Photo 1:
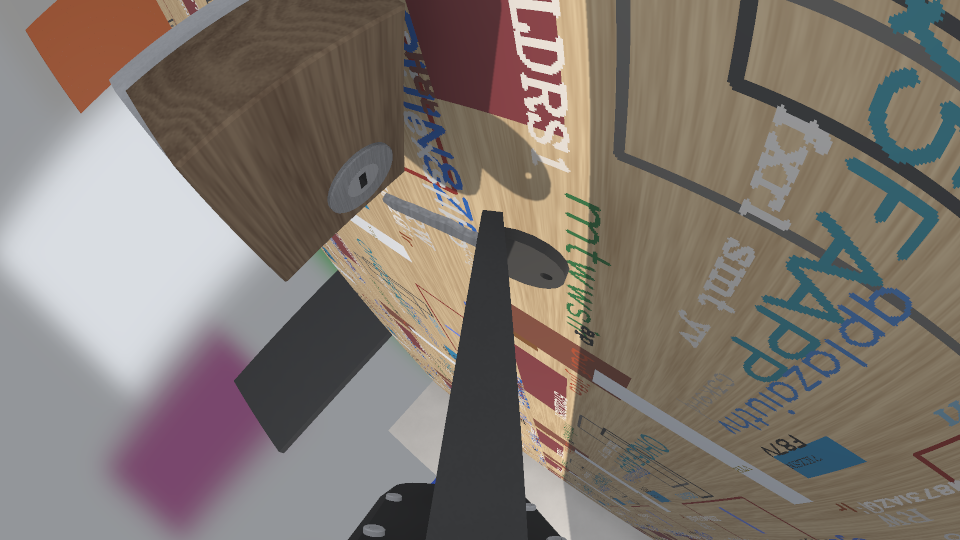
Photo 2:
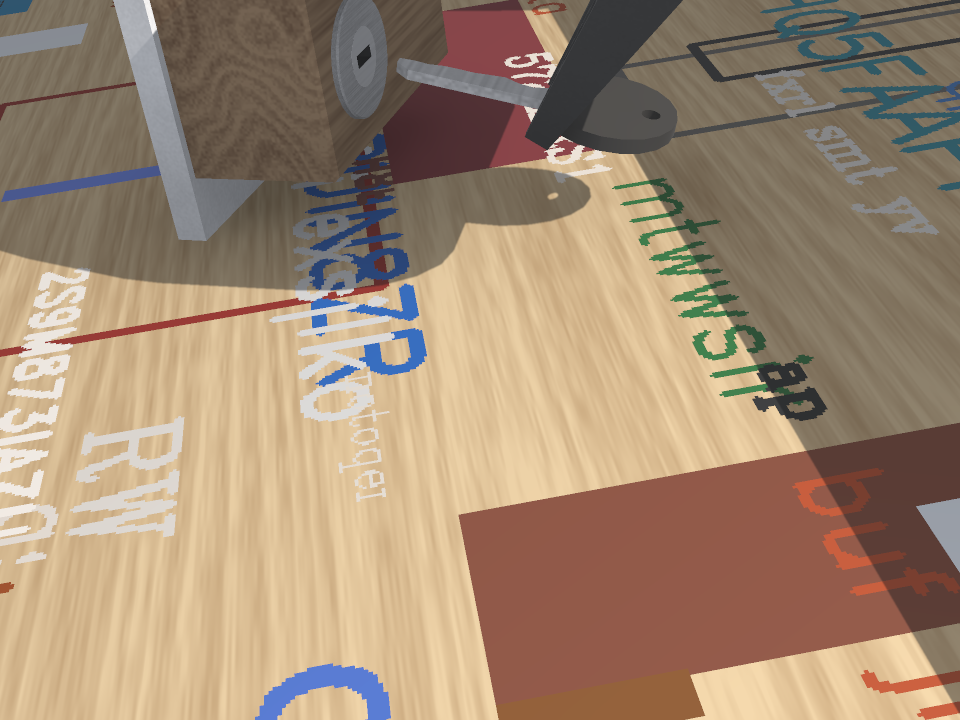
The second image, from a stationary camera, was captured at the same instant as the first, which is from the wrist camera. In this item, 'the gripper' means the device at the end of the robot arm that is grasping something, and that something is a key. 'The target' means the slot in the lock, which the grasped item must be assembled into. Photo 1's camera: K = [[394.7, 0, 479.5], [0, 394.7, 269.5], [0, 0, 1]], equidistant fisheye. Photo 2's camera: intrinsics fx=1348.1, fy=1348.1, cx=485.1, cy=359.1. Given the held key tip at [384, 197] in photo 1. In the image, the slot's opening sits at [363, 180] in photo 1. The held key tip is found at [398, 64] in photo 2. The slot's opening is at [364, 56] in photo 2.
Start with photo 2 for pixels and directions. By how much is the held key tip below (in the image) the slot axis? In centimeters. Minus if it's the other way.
0.17

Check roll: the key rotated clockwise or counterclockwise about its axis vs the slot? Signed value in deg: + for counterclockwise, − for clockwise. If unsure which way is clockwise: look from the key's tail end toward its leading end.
1.7

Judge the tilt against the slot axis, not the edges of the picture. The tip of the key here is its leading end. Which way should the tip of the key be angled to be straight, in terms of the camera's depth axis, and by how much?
Away from the camera, 9.9°

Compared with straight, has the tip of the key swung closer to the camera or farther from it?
closer

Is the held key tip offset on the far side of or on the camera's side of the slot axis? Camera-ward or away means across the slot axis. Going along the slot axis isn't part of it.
Camera's side

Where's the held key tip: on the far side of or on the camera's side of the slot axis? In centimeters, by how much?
0.14 cm to the camera's side

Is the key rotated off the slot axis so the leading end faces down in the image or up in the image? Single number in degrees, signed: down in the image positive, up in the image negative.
-12.2

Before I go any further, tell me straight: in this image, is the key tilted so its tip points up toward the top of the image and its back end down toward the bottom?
Yes
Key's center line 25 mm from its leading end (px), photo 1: [457, 229]
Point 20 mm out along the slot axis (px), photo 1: [408, 220]
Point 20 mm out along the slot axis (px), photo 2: [451, 56]
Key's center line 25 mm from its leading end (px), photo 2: [512, 90]
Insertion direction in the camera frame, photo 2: [-0.95, -0.07, 0.32]
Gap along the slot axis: 0.84 cm
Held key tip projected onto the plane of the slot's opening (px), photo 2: [361, 64]
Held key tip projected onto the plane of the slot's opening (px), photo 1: [366, 181]
